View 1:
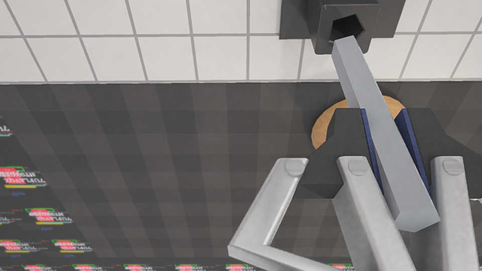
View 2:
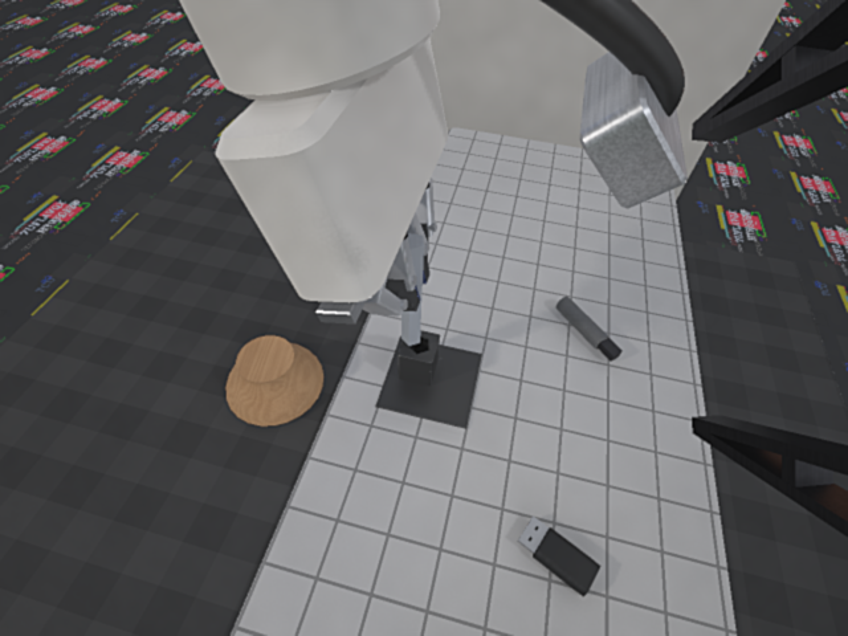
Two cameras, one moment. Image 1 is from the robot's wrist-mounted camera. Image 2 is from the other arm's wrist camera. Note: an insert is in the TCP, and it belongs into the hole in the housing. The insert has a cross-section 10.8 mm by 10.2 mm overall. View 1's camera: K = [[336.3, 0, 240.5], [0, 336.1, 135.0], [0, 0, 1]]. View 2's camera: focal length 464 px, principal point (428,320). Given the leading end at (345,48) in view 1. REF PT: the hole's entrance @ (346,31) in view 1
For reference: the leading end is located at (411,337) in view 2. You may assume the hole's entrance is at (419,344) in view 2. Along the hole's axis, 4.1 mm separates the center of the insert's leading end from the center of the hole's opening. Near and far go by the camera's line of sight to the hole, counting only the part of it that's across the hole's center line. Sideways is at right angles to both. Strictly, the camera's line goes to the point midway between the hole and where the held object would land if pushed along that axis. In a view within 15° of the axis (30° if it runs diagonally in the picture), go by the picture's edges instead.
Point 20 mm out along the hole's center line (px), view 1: (359,61)
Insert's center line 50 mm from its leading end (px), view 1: (385,147)
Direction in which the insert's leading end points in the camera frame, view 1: [0.00, -0.71, 0.70]
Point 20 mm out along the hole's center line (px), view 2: (420,322)
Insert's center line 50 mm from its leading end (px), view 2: (412,275)
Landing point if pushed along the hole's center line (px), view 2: (411,342)
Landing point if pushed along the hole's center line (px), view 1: (342,42)

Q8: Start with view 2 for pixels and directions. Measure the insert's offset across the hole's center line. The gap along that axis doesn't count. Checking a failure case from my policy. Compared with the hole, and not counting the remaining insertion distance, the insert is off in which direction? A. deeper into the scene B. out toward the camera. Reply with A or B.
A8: A

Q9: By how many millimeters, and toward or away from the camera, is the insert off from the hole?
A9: 1.4 mm away from the camera.

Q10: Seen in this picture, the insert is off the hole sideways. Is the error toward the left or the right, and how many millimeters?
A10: Toward the left, 4.6 mm

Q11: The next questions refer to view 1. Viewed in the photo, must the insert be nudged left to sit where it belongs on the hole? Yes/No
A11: No

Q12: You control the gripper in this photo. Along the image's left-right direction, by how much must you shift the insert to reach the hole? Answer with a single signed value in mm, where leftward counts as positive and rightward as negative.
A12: -2.7 mm

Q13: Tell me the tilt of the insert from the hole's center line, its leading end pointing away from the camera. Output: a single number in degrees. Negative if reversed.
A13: 0

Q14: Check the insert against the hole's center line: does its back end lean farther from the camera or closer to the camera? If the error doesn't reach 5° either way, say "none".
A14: none
